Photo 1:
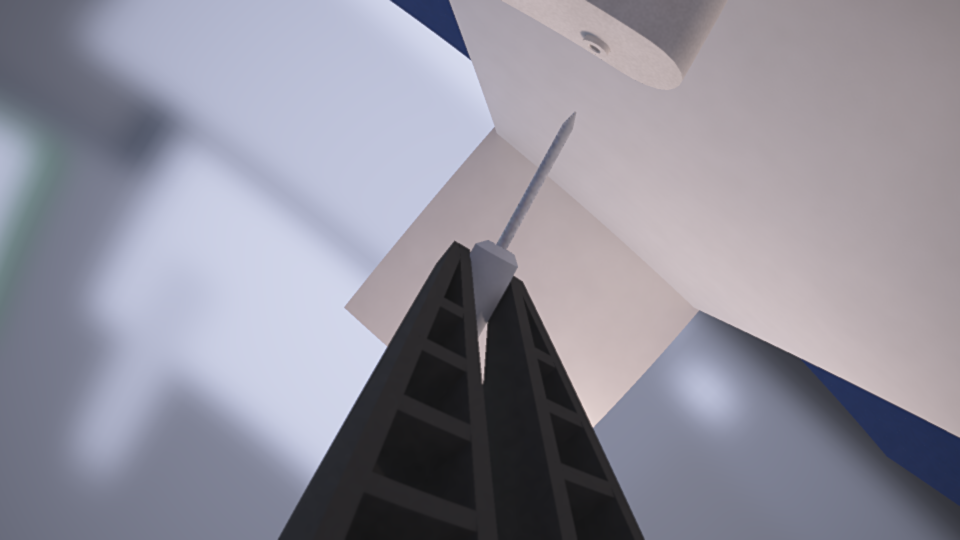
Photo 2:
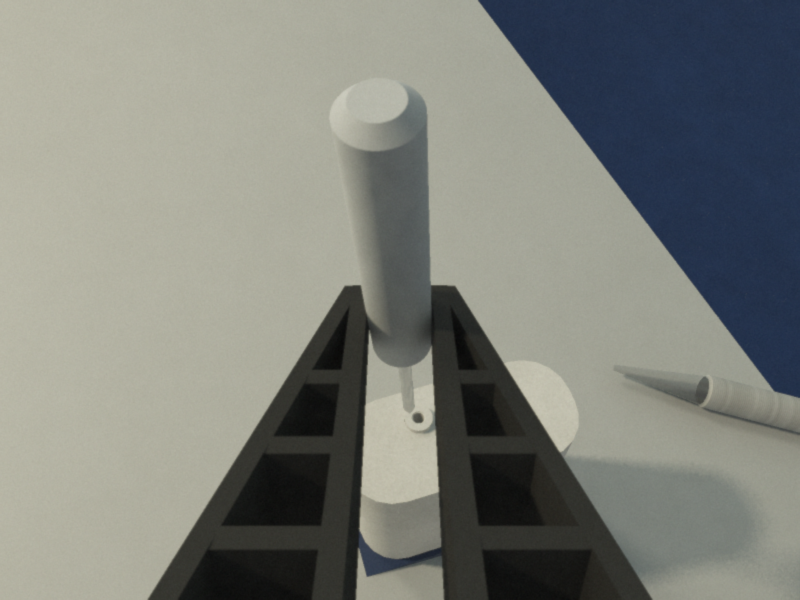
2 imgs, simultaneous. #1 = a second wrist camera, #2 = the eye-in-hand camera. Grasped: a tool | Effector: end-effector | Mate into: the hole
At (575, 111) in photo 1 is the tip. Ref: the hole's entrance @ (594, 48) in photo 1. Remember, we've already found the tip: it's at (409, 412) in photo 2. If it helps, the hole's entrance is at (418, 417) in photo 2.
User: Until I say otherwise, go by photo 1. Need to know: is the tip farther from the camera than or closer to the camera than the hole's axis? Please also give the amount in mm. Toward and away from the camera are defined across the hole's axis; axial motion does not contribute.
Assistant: closer, 5.2 mm
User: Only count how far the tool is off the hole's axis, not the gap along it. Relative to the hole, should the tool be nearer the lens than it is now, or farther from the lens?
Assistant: Farther
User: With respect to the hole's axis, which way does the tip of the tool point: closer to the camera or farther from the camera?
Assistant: farther
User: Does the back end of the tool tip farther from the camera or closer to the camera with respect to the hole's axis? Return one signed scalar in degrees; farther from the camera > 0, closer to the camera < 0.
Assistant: -3
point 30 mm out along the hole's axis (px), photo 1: (528, 153)
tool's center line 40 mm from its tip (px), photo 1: (488, 270)
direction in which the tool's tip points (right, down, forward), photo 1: [0.48, -0.87, -0.07]
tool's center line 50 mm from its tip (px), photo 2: (398, 302)
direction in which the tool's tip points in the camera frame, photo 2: [0.05, 0.49, 0.87]
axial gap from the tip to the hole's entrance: 16.9 mm
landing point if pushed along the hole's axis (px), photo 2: (409, 441)
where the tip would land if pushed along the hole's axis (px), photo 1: (613, 51)
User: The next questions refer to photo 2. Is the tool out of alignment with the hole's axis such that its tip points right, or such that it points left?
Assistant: right
